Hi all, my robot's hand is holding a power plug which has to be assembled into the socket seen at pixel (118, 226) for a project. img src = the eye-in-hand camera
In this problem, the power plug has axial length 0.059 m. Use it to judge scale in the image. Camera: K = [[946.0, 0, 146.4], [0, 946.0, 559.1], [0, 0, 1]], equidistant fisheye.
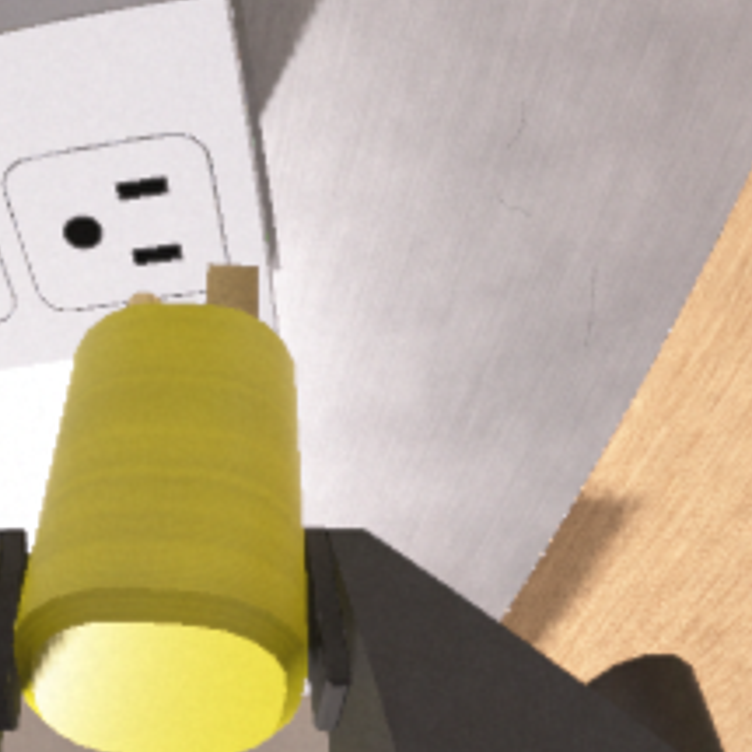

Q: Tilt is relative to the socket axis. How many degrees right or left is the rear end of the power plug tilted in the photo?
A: 3° left.
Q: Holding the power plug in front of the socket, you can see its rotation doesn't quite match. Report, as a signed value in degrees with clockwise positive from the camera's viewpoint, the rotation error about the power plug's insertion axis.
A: +11 degrees
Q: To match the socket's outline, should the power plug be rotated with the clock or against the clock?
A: against
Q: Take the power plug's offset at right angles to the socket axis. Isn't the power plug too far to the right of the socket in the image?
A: Yes
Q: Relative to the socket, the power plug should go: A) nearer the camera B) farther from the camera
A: B
